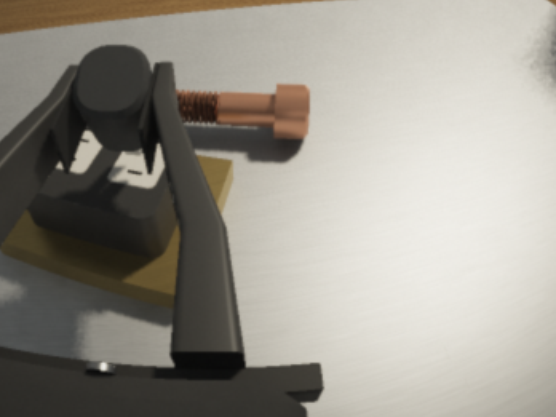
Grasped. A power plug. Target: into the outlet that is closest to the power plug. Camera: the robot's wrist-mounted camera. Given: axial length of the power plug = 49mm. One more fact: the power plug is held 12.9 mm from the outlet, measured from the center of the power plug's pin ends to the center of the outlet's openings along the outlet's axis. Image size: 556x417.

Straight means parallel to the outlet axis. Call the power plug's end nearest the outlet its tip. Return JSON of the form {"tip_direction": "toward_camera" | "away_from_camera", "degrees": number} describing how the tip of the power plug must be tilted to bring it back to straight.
{"tip_direction": "toward_camera", "degrees": 26}

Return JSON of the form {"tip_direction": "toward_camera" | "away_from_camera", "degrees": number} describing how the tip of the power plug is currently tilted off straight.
{"tip_direction": "away_from_camera", "degrees": 26}

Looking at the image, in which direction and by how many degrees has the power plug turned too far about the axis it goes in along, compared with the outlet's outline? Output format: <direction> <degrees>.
counterclockwise 14

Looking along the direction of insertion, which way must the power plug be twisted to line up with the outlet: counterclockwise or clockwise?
clockwise

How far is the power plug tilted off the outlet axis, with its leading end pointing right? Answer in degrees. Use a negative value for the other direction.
4

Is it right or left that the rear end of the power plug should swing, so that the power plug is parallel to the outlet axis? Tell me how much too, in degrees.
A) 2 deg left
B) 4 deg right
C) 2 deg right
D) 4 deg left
B

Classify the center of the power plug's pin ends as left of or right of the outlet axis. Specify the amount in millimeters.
0.0 mm

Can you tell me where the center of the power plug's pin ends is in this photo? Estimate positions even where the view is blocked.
(135,139)

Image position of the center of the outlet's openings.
(140,162)

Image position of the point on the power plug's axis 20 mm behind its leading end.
(126,118)

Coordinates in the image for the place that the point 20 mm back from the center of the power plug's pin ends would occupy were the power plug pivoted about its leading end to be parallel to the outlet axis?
(126,99)

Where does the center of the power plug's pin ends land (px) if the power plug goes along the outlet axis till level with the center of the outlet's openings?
(140,162)
